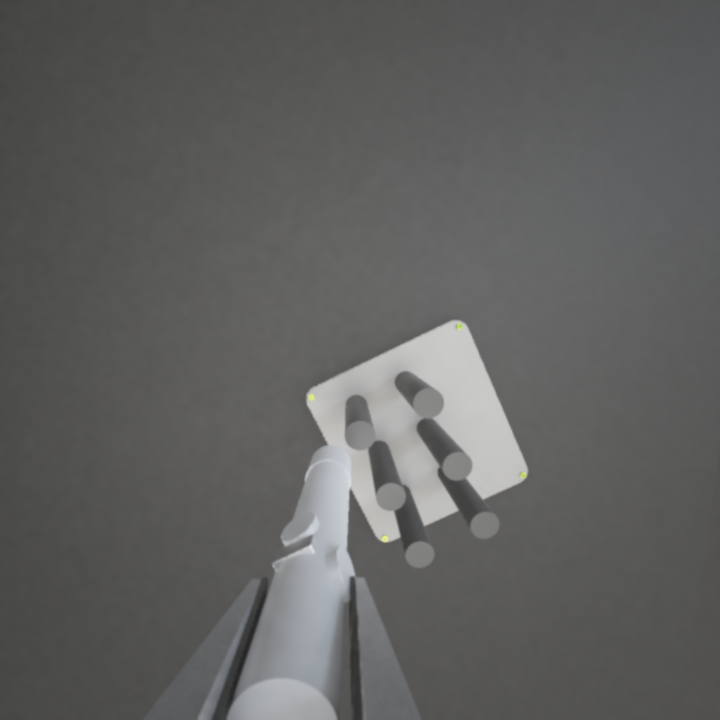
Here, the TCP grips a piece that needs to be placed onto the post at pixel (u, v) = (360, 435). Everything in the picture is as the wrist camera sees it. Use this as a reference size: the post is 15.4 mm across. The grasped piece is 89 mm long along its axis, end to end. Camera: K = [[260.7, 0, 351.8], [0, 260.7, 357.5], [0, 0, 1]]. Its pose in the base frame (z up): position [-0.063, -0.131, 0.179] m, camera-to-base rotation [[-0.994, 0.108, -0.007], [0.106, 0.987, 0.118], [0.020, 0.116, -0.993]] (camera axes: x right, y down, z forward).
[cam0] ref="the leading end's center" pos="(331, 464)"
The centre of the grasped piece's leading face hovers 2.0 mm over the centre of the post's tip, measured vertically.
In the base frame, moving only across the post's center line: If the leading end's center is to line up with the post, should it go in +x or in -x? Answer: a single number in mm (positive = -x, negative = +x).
16

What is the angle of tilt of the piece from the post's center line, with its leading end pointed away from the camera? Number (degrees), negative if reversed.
3.6

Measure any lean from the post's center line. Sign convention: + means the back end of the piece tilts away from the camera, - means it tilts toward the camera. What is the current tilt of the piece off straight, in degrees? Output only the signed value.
-3.6

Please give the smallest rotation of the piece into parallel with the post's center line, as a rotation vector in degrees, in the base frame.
[-4, -1, 0]

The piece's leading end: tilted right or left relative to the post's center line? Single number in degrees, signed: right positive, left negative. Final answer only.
1.4

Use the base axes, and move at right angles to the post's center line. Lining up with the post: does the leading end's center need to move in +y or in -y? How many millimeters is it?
12 mm -y

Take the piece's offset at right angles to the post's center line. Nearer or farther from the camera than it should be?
farther

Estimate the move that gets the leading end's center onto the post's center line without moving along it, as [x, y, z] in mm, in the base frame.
[-15.9, -12.3, 0.0]

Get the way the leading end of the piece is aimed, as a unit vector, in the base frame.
[-0.02, 0.07, -1.00]

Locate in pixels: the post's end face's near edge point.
(360, 420)

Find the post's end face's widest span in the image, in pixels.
31

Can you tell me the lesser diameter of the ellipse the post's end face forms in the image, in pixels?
29

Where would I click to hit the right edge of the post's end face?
(375, 435)

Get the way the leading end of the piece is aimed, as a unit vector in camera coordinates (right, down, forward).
[0.00, -0.05, 1.00]

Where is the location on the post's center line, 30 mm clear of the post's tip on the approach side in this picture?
(363, 468)

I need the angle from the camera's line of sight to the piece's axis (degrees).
25.7

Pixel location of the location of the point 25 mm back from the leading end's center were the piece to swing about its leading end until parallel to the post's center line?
(327, 497)

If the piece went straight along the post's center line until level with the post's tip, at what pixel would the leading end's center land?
(331, 462)
